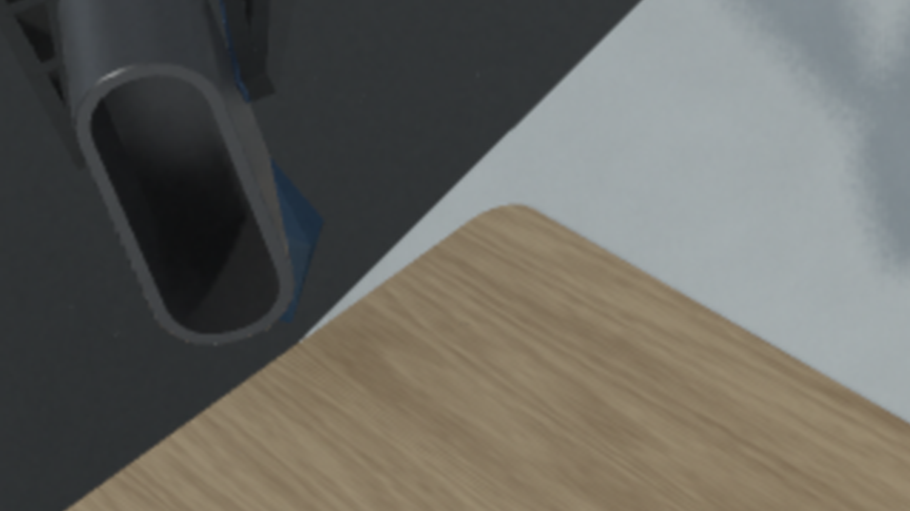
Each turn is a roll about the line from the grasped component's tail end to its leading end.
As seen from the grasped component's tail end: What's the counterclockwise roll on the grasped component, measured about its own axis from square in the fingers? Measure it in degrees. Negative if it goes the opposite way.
+5
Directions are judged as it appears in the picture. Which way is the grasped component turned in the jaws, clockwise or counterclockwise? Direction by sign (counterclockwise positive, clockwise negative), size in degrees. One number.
-5
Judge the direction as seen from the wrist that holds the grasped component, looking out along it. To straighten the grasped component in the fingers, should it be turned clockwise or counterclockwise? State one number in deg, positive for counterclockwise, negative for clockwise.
-5
